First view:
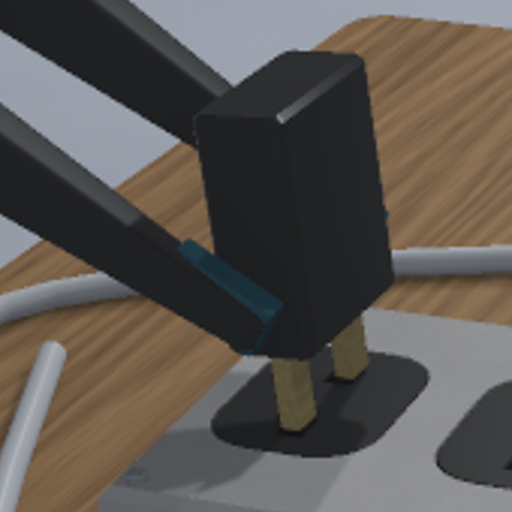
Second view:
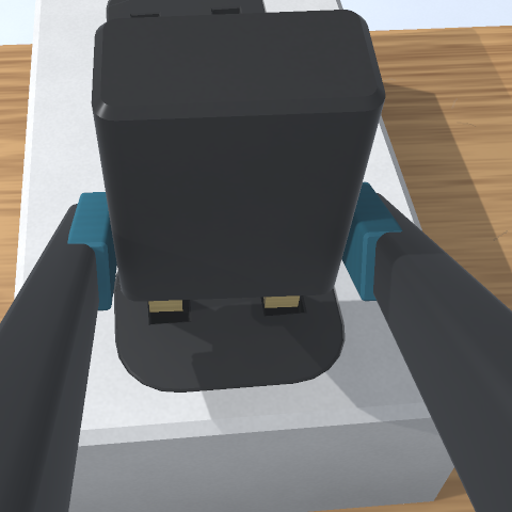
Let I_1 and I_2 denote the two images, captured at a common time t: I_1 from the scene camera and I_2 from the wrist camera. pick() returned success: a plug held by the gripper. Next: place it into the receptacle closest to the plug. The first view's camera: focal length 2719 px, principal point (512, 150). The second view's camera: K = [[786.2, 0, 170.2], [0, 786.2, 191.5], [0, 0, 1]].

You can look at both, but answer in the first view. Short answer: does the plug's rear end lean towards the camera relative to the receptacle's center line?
No
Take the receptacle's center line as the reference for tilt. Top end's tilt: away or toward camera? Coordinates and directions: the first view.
away
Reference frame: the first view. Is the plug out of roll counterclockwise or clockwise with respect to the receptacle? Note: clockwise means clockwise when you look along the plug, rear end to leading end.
Clockwise
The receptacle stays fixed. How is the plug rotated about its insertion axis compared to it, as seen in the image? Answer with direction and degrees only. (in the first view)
clockwise 3 degrees
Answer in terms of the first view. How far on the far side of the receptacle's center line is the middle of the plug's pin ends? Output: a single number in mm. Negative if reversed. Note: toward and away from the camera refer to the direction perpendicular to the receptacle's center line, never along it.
0.1
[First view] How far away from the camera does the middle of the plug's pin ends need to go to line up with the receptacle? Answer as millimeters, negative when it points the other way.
-0.1
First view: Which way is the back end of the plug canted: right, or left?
It's canted left.
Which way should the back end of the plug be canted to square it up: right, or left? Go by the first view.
It should be canted right.
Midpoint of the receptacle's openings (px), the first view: (321, 399)
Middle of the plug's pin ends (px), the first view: (326, 397)
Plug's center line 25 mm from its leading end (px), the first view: (308, 278)
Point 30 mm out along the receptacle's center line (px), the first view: (309, 257)
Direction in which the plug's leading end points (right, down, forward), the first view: [0.11, 0.93, 0.36]
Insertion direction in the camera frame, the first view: [0.05, 0.92, 0.38]
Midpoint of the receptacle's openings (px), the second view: (226, 305)
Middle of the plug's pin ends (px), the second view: (222, 301)
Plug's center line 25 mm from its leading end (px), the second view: (226, 228)
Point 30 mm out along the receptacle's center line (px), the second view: (230, 206)
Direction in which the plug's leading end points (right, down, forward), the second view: [0.03, 0.60, 0.80]
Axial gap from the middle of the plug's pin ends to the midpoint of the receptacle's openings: 0.3 mm
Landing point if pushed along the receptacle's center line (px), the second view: (222, 302)
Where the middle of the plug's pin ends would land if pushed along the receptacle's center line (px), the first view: (326, 398)
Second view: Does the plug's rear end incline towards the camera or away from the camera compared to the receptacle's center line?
Towards
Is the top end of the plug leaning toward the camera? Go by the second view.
Yes
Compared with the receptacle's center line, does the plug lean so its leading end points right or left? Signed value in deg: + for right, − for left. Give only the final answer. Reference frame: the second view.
0
